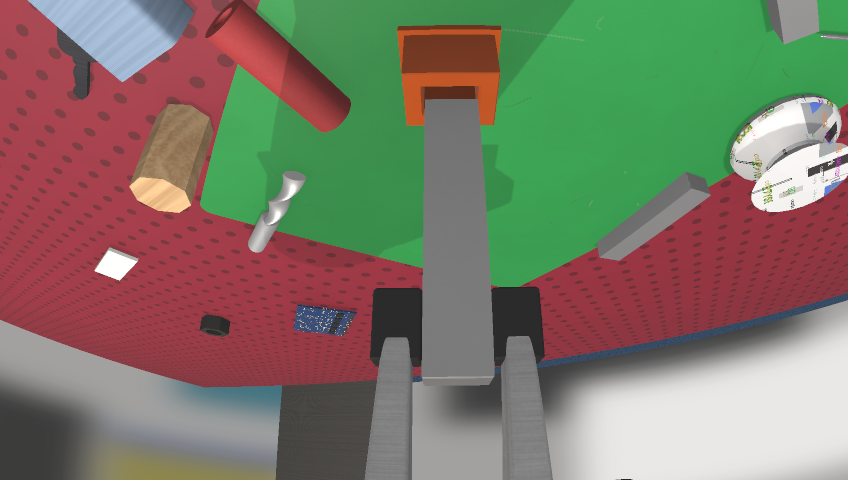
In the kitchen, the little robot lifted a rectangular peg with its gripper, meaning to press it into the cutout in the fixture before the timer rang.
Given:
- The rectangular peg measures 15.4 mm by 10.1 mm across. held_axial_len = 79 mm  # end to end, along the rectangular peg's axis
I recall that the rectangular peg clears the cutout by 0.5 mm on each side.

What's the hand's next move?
It's lined up and straight, so push it straight in.

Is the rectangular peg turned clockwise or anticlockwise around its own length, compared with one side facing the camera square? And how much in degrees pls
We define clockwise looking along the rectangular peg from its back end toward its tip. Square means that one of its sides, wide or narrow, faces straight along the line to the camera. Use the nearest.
2° clockwise
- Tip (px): [451, 109]
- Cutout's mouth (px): [450, 101]
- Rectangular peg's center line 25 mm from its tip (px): [453, 178]
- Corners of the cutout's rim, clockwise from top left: [423, 88], [478, 88], [476, 113], [424, 113]
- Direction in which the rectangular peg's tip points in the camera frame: [0.01, -0.89, 0.46]
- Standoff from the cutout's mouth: 3.7 mm
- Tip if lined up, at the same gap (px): [451, 109]
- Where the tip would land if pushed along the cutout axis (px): [450, 101]
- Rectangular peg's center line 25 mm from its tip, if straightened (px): [453, 177]
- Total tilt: 0°
